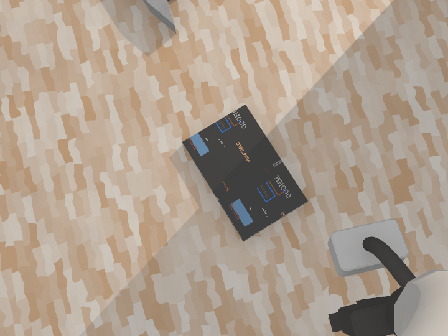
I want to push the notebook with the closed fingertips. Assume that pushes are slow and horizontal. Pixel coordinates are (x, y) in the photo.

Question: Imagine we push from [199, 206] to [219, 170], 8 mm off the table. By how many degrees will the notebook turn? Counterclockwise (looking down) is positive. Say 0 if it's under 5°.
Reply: -17
